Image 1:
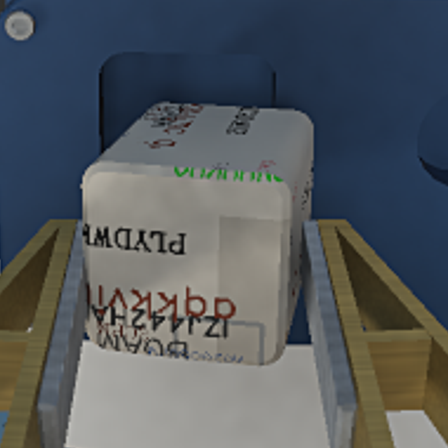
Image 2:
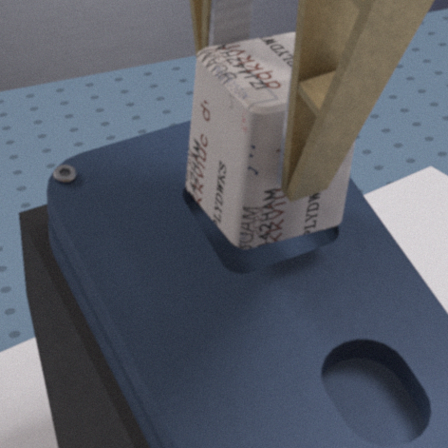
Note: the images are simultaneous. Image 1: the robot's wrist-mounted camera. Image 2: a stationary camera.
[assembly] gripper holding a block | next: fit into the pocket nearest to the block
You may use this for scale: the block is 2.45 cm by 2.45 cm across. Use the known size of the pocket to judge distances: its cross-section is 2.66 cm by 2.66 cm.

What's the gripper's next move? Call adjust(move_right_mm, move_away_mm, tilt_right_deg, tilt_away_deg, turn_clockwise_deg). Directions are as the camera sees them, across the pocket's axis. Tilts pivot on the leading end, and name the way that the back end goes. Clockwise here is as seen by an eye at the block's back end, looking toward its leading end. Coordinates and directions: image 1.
adjust(-6.0, -3.8, 11, 8, 1)
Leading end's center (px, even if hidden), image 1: (227, 186)
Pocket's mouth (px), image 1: (186, 135)
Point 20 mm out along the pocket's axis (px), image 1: (185, 194)
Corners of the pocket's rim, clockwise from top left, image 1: (98, 51), (277, 55), (269, 214), (100, 210)
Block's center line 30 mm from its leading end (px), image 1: (184, 264)
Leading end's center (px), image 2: (262, 205)
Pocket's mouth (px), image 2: (260, 212)
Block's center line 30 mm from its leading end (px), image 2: (279, 74)
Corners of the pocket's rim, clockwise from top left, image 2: (175, 186), (286, 151), (346, 238), (231, 279)
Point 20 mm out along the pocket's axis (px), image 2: (268, 146)
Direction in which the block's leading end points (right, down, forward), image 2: [-0.12, 0.82, 0.55]
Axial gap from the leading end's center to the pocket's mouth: 10.2 mm
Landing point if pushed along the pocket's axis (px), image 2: (258, 238)
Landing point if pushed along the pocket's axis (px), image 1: (225, 157)
